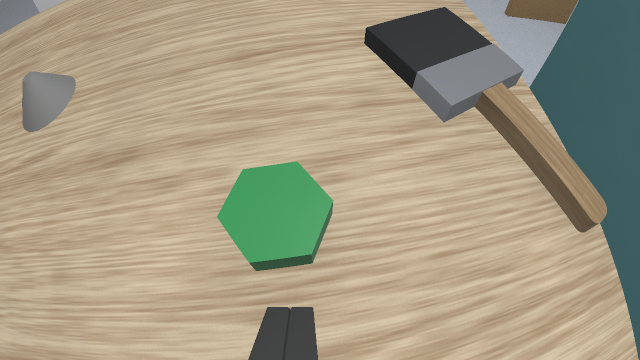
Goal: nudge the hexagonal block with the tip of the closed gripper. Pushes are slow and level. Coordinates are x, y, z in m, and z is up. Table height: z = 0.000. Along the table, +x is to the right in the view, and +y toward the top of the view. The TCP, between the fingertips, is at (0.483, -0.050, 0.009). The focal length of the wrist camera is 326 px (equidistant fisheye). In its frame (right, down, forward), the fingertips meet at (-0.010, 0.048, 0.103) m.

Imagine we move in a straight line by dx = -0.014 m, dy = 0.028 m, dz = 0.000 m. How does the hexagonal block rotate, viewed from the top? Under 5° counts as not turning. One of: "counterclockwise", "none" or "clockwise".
clockwise
